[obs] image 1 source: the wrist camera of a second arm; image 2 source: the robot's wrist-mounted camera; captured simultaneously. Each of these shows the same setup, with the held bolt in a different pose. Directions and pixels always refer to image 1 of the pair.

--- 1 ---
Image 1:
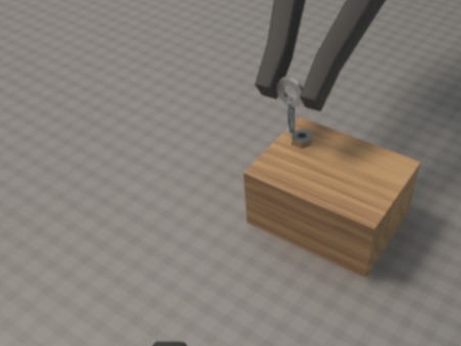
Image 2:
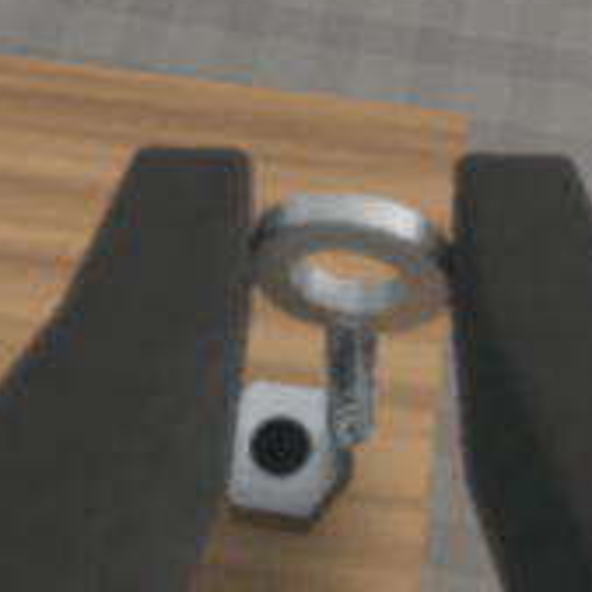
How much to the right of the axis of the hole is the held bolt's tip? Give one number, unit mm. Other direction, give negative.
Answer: -5.4
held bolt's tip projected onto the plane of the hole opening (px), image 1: (291, 133)

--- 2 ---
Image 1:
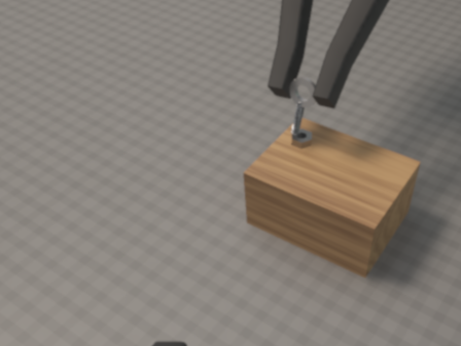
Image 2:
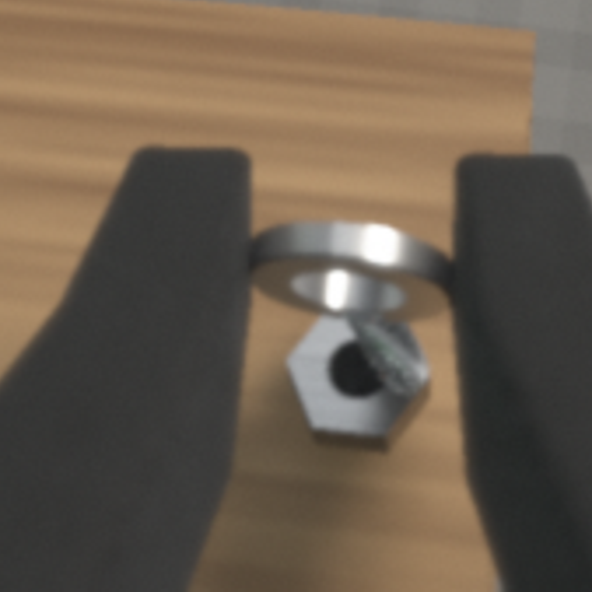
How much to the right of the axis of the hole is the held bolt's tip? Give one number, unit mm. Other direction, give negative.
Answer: -3.4
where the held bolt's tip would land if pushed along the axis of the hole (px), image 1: (295, 133)

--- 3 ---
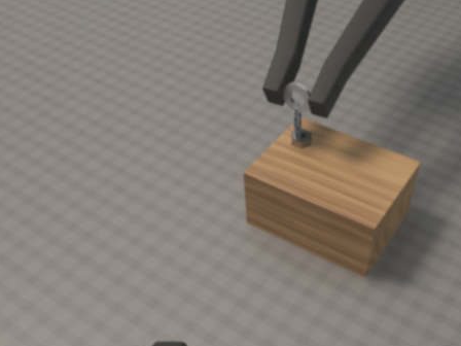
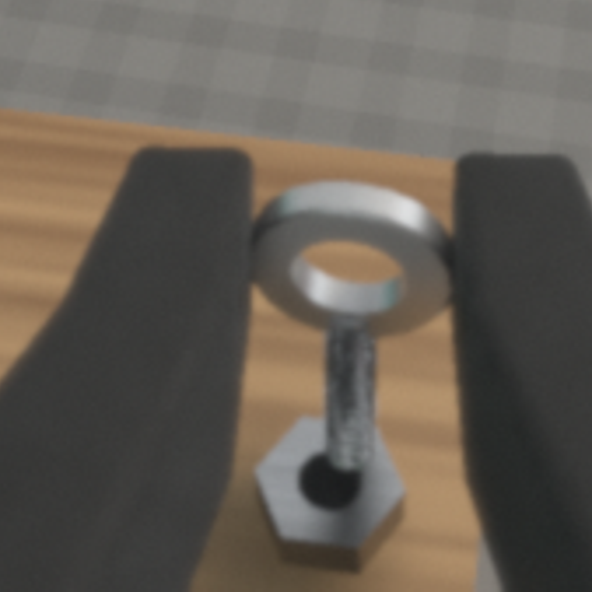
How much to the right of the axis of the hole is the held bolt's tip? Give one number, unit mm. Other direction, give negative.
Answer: -2.3
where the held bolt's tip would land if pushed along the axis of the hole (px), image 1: (296, 137)

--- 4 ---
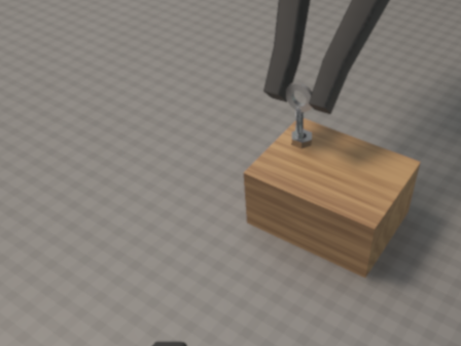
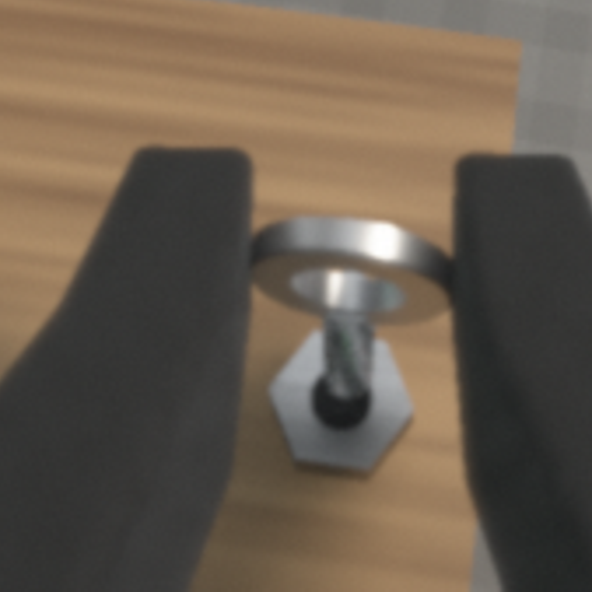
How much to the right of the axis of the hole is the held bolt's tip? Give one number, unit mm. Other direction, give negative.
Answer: -1.2
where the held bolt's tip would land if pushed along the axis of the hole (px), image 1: (299, 137)

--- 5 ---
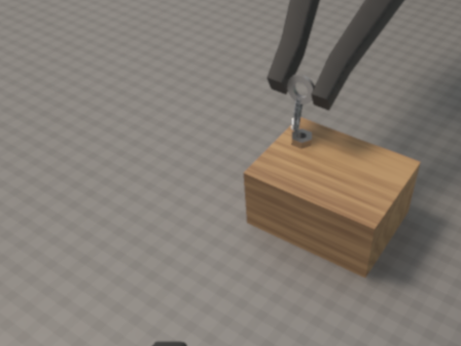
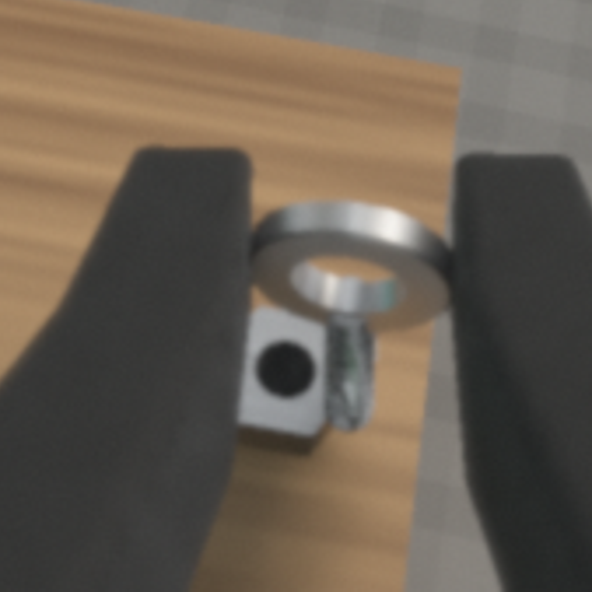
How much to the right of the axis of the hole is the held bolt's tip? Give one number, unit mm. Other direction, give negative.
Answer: -3.4
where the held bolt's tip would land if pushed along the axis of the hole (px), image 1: (295, 129)

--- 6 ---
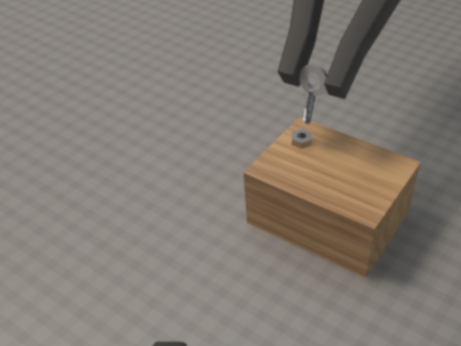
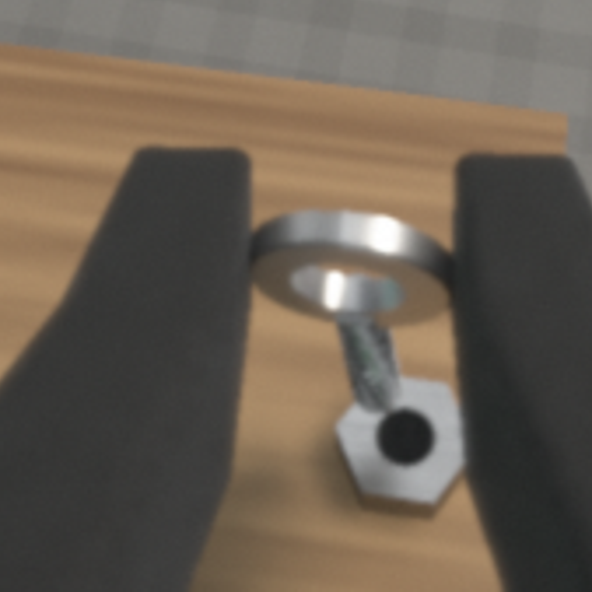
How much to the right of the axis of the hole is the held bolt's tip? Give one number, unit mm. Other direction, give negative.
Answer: 2.3
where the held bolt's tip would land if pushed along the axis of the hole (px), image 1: (306, 136)
